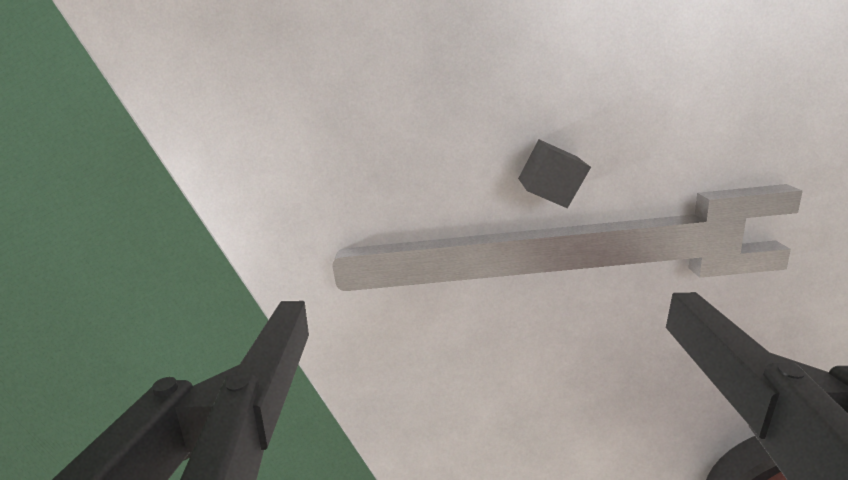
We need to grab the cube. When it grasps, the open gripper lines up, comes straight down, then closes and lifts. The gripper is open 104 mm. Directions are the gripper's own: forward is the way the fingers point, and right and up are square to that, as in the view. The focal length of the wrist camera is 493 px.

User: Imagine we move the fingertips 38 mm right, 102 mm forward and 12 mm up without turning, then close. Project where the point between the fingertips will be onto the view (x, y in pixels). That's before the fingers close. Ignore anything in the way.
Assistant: (541, 176)

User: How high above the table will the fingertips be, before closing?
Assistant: 7 mm

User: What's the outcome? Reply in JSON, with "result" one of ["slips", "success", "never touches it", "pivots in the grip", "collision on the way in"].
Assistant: {"result": "success"}

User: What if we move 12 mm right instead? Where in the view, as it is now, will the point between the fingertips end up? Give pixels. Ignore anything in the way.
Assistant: (530, 313)

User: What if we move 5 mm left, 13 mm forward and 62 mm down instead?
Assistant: (464, 444)
